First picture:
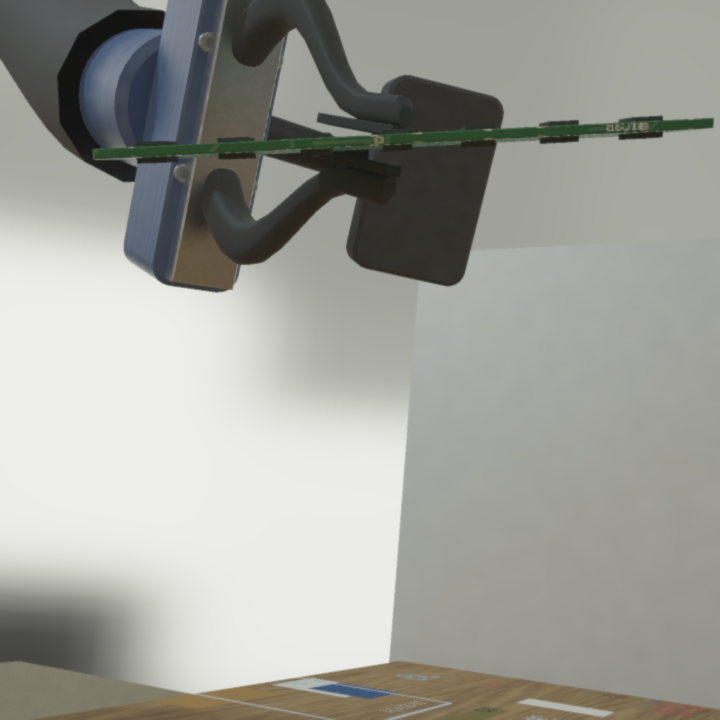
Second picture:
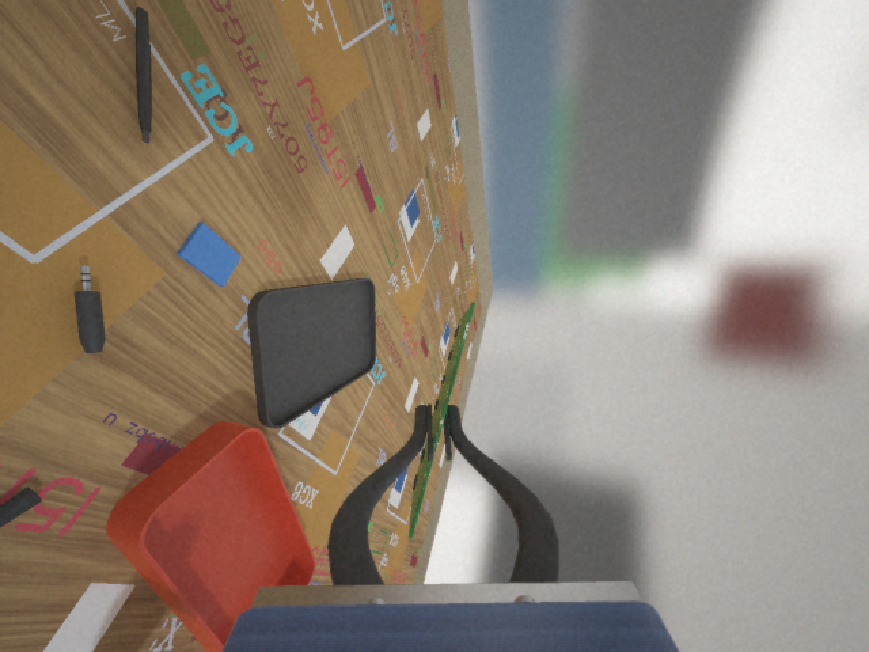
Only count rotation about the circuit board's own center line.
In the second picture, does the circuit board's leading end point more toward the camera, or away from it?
Away

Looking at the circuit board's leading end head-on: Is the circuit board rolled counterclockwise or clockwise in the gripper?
Counterclockwise
